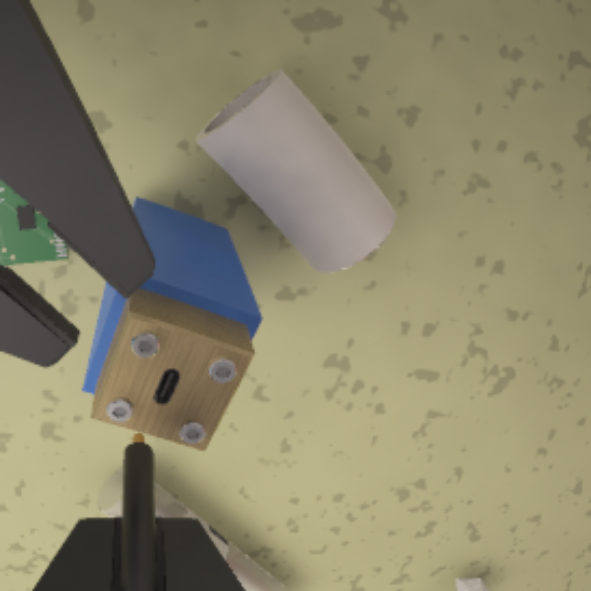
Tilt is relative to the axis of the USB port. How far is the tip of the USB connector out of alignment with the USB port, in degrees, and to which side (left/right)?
1.7 degrees, left

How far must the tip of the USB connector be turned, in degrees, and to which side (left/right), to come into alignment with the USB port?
1.7 degrees, right

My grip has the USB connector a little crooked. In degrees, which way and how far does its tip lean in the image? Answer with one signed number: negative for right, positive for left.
1.7°

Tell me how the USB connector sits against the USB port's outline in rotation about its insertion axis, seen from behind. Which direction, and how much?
Counterclockwise, 18.8 degrees

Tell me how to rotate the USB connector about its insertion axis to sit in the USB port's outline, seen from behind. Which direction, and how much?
Clockwise, 18.8 degrees

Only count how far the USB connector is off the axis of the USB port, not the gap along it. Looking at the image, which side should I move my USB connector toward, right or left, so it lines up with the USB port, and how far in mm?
Right, 6.0 mm

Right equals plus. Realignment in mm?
6.0 mm

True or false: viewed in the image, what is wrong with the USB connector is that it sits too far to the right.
False

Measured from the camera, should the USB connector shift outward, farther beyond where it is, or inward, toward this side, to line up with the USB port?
Inward

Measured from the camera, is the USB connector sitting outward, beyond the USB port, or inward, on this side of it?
Outward

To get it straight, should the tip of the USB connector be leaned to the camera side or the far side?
Lean it 1.8° to the far side.

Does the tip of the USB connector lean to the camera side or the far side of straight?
It leans to the camera side, by 1.8°.
